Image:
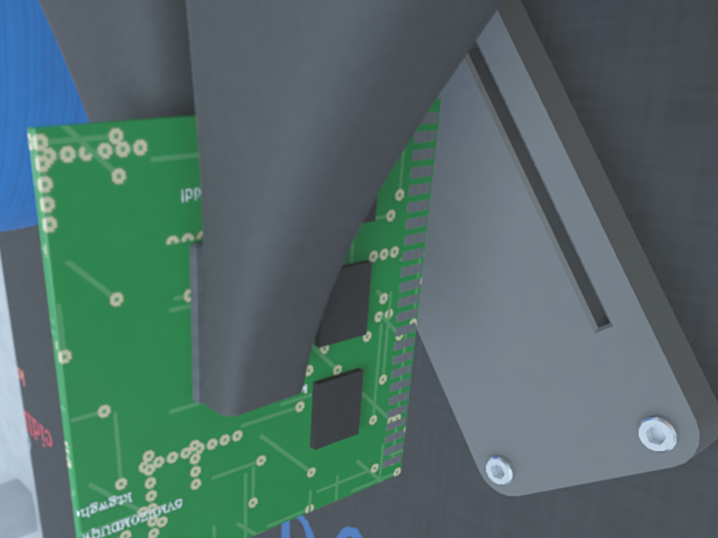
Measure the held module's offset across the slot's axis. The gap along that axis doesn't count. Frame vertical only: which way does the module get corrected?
Toward the top

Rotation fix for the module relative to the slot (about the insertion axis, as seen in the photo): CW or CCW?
CCW

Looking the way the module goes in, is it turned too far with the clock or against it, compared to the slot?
With it

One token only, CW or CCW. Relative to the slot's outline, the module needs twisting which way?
CCW

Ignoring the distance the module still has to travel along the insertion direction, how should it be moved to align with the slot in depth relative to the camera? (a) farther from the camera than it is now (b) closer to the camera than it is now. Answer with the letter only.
a

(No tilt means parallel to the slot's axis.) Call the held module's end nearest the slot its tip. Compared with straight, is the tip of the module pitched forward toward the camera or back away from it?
The tip is pitched forward toward the camera.

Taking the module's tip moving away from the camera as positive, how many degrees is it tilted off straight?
-4°
